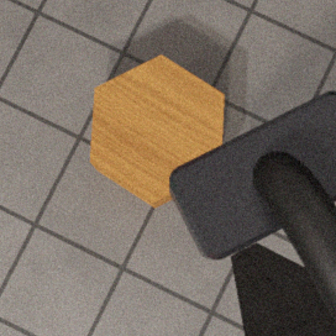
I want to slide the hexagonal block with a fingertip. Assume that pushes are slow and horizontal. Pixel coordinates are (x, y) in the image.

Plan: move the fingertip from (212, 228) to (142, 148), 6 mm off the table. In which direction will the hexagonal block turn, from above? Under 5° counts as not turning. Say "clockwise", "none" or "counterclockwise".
clockwise
